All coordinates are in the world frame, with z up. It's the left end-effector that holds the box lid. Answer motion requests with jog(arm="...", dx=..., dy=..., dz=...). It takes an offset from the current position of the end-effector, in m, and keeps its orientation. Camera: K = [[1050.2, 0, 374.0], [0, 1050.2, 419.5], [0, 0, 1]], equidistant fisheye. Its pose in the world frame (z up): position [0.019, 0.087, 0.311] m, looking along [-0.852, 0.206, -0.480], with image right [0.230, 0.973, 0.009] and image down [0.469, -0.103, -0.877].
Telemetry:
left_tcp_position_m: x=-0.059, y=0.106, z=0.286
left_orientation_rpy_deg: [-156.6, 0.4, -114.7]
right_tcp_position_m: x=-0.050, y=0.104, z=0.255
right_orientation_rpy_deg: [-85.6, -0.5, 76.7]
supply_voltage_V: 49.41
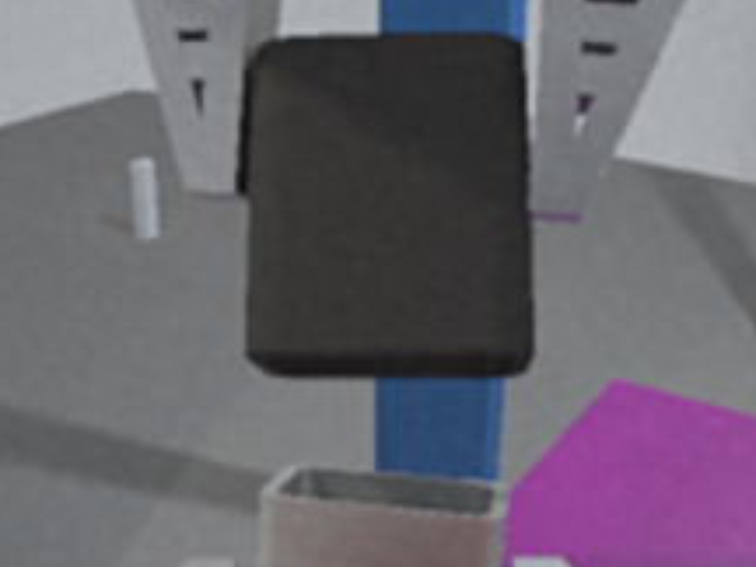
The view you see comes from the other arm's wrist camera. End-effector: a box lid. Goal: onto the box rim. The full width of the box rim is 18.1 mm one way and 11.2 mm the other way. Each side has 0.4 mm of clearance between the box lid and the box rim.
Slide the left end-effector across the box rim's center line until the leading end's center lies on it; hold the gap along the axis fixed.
jog(arm="left", dx=0.004, dy=-0.001, dz=0.001)
